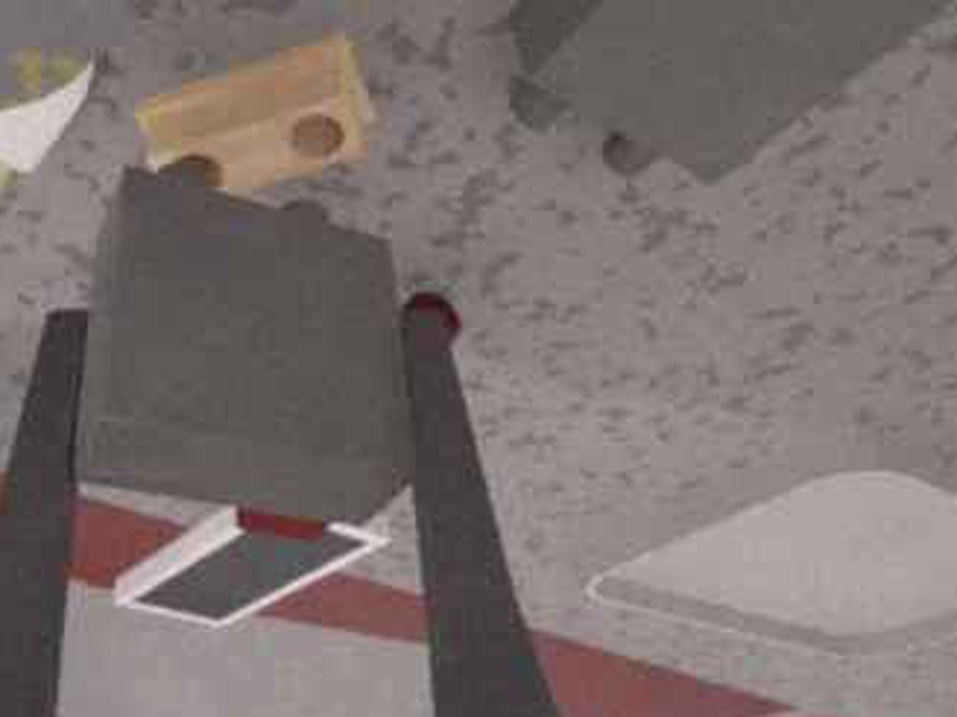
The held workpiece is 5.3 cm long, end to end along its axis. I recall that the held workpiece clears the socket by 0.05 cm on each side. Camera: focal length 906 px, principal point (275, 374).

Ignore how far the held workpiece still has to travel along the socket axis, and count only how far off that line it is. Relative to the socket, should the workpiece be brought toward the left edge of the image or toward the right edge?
It should be brought toward the right edge.

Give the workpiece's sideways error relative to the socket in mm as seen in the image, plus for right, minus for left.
-2.2 mm

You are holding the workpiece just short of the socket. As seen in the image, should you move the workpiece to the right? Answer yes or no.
Yes

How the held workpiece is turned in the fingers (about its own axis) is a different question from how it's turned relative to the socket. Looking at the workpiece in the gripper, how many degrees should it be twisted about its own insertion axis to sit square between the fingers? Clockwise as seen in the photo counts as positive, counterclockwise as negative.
-22°

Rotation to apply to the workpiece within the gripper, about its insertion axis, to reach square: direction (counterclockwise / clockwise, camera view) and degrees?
counterclockwise, 22°

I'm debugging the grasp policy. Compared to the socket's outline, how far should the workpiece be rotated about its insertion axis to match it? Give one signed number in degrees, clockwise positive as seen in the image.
-44°

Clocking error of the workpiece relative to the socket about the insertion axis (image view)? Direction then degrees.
CW 44 deg

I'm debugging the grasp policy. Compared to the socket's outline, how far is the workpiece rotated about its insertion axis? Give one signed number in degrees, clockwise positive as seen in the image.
44°
